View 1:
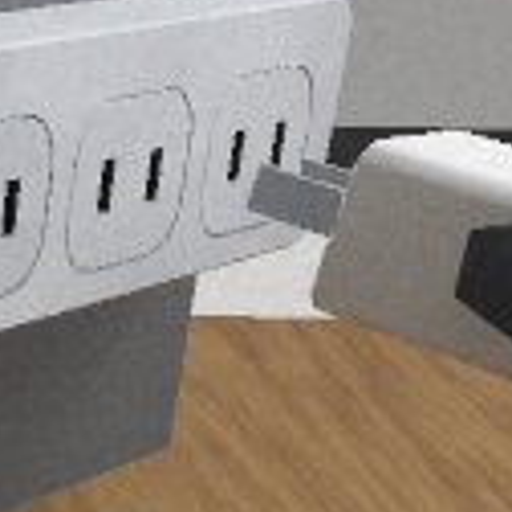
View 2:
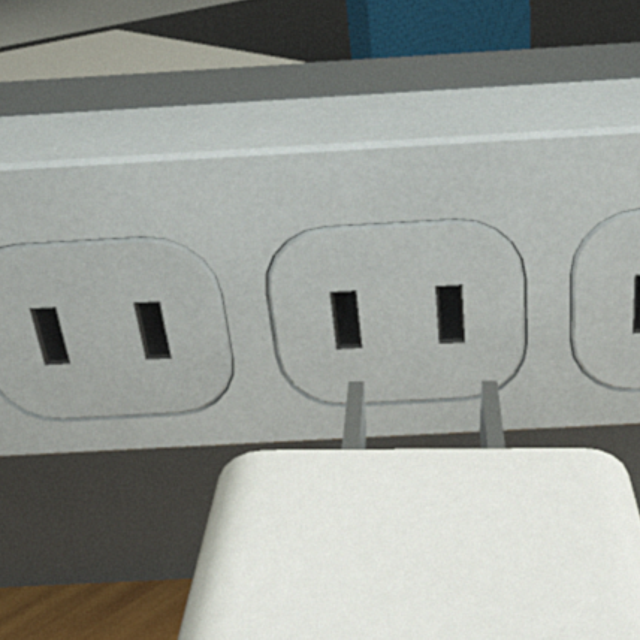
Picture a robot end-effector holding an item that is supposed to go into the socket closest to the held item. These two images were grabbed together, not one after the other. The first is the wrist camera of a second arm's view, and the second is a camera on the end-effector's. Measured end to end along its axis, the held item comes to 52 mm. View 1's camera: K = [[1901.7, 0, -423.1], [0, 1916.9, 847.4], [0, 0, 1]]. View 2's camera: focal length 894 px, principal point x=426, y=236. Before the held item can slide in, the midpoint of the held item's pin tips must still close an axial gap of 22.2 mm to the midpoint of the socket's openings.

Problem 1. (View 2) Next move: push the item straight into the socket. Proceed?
Not yet. Swing the item's back end 7° toward the viewer, pivoting on its tip. Twist it 3° anticlockwise, as seen from its back end. Move the item 3.0 mm to the left and 2.9 mm away from the viewer. Then push it straight in.
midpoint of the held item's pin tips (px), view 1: x=276, y=183
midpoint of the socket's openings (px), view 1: x=130, y=181
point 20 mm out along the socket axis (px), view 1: x=247, y=202
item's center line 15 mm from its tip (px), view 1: x=369, y=213
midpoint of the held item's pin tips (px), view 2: x=422, y=403
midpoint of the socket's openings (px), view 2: x=398, y=317
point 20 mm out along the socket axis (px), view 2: x=392, y=413
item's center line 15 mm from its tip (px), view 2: x=423, y=524
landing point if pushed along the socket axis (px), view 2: x=423, y=297
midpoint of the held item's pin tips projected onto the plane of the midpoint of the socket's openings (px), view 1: x=144, y=160
